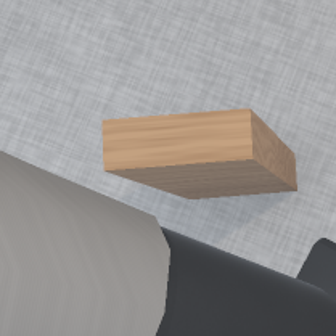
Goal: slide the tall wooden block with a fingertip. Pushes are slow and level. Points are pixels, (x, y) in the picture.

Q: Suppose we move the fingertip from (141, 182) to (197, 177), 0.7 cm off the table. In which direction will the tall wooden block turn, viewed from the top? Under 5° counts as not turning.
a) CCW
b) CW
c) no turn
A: c
